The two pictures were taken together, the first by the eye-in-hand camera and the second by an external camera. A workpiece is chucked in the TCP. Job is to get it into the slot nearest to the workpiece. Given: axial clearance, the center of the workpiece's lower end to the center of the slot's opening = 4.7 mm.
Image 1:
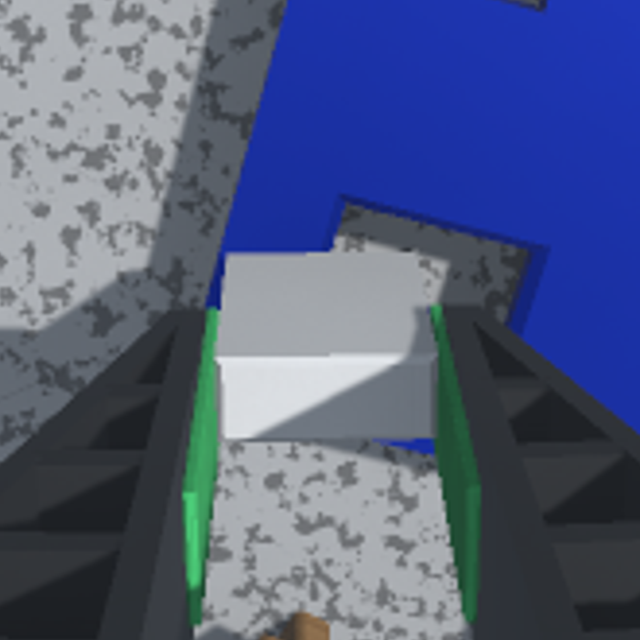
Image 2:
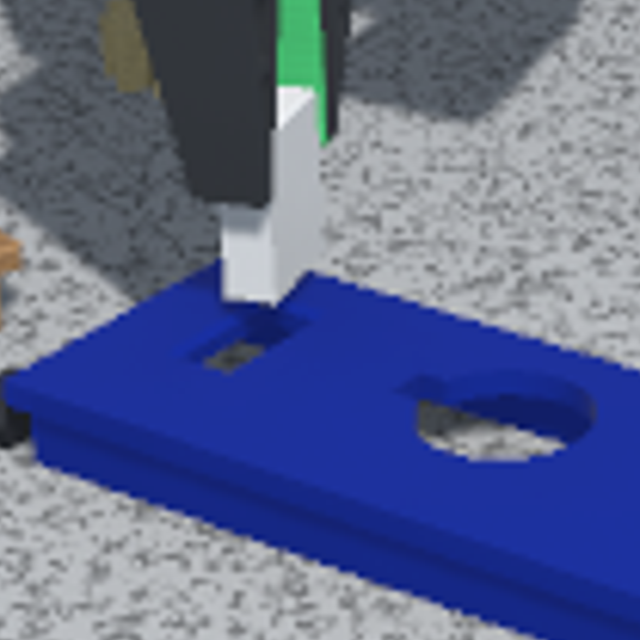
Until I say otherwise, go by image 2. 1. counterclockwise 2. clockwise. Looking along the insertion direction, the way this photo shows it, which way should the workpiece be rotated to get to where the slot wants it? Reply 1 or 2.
2
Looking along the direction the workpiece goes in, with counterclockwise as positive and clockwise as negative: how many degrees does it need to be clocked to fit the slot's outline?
-16°
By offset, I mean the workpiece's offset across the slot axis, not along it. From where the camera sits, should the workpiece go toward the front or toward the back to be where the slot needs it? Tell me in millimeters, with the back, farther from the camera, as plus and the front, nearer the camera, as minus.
-11.9 mm
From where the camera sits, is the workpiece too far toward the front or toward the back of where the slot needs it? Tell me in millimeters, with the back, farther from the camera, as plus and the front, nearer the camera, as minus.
+11.9 mm
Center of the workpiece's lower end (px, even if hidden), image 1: (322, 288)
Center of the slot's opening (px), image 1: (428, 273)
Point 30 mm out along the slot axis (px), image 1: (450, 370)
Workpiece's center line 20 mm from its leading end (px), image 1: (324, 352)
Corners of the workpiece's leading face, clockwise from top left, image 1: (233, 258), (409, 255), (409, 317), (235, 320)
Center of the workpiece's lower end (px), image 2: (276, 277)
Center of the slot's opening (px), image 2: (247, 332)
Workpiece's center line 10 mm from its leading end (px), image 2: (273, 226)
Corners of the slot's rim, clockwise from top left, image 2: (177, 351), (266, 298), (316, 314), (227, 367)
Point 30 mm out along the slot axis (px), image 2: (236, 178)
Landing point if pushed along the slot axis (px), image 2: (278, 300)
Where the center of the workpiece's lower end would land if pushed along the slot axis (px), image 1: (321, 274)
